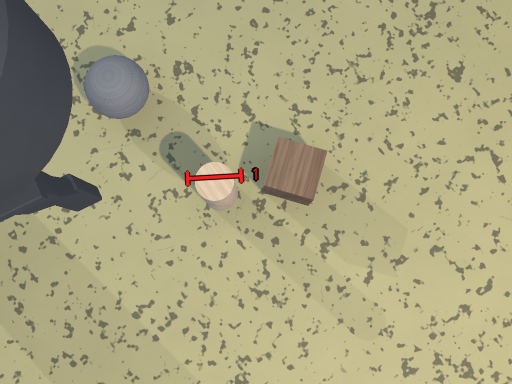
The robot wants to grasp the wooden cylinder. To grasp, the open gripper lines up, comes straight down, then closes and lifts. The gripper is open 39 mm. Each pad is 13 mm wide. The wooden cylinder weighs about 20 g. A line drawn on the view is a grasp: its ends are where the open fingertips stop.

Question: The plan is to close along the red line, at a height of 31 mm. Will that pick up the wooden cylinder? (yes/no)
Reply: yes
